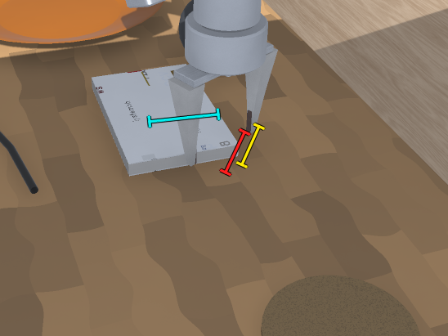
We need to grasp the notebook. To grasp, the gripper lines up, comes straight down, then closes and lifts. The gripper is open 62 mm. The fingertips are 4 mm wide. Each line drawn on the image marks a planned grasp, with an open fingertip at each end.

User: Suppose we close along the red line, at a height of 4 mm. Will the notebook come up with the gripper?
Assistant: No
